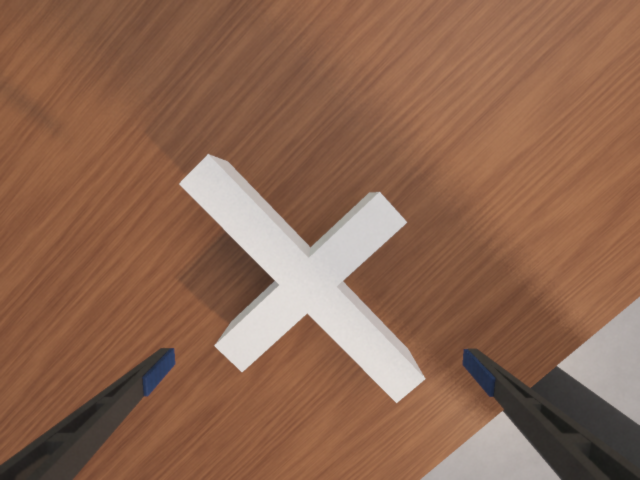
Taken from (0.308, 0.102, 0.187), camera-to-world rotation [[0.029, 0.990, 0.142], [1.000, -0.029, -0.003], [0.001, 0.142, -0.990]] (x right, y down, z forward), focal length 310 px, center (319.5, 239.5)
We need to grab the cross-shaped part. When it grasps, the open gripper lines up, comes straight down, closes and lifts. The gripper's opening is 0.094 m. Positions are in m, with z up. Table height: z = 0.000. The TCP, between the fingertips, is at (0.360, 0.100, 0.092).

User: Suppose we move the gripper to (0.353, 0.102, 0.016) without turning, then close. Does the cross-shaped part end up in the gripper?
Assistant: Yes.
